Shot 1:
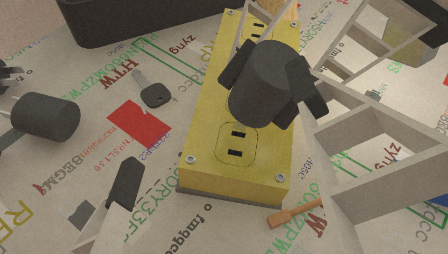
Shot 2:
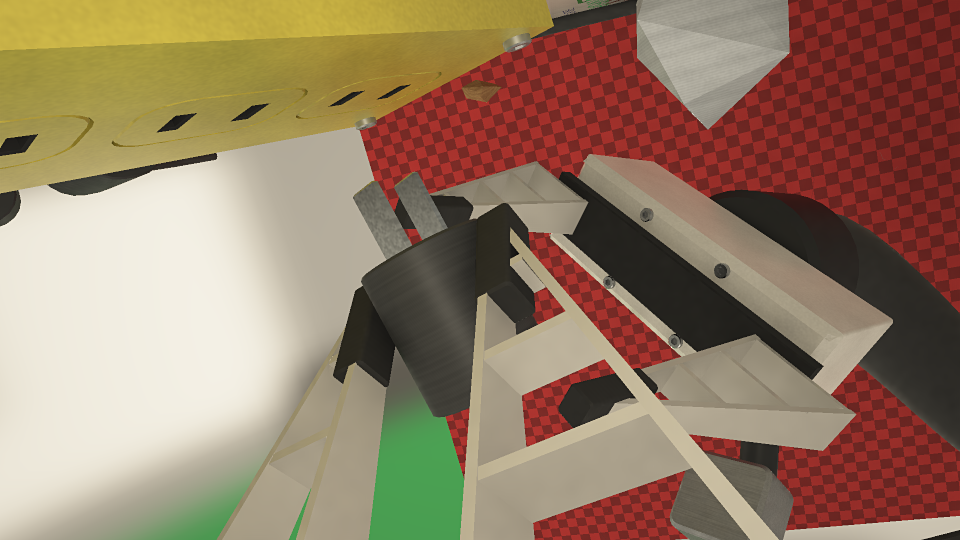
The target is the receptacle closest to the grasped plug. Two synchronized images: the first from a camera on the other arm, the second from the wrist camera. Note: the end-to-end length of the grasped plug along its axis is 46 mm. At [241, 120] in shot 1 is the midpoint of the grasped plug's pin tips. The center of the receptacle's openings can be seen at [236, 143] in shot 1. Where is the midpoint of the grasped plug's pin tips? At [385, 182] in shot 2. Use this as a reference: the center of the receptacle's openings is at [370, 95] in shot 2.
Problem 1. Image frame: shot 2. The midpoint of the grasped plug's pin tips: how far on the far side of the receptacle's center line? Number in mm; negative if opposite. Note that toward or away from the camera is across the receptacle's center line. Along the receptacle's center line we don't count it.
-2.5
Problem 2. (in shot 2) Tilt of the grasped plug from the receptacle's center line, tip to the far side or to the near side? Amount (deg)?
9° to the far side
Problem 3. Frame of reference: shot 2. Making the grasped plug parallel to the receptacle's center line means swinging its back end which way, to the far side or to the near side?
far side
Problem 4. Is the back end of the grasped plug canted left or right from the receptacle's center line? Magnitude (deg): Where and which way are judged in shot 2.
9° right
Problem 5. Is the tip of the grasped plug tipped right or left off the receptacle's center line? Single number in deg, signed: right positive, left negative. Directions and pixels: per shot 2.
-9
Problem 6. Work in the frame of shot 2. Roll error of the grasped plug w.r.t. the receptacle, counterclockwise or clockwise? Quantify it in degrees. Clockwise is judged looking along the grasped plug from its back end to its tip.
8° clockwise
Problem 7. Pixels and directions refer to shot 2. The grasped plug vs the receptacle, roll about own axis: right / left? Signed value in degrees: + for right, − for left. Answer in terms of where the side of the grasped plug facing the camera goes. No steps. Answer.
8
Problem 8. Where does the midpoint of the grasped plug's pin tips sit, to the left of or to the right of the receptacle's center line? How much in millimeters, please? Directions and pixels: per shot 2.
3.2 mm left
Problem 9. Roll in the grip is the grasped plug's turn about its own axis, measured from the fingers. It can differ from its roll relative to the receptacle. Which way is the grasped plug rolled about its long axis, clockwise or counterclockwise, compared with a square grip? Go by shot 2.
counterclockwise
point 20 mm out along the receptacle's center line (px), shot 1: [241, 123]
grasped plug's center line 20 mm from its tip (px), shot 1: [255, 98]
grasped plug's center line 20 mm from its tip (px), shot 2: [432, 269]
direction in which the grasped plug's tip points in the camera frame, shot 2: [-0.48, -0.88, 0.01]
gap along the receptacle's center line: 17.6 mm
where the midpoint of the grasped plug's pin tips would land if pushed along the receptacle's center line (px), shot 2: [354, 97]
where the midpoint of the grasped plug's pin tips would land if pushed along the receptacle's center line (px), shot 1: [237, 137]
